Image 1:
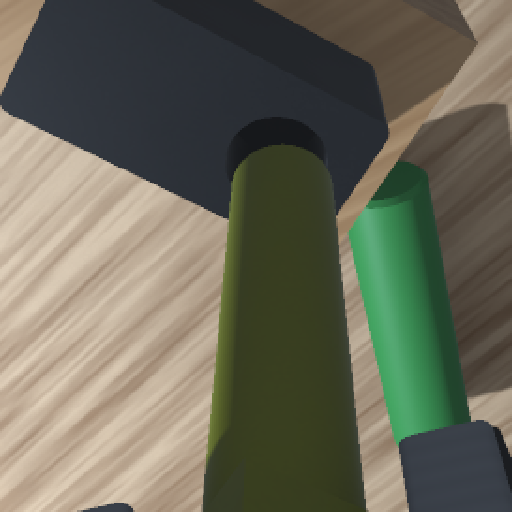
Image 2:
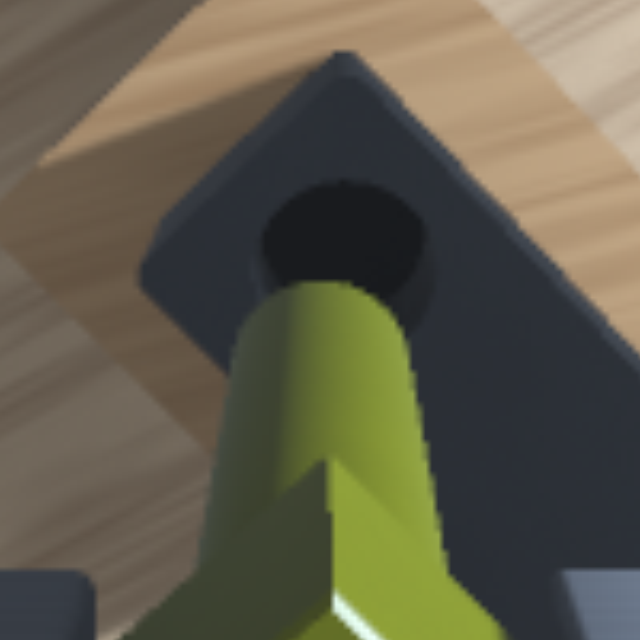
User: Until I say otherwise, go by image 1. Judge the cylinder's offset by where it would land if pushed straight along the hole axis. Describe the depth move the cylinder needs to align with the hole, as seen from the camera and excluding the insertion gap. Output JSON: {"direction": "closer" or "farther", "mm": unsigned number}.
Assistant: {"direction": "farther", "mm": 5.5}
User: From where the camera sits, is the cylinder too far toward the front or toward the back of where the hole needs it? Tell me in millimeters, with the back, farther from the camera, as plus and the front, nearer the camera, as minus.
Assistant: -5.5 mm
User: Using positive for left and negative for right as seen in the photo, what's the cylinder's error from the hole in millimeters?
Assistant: -1.0 mm
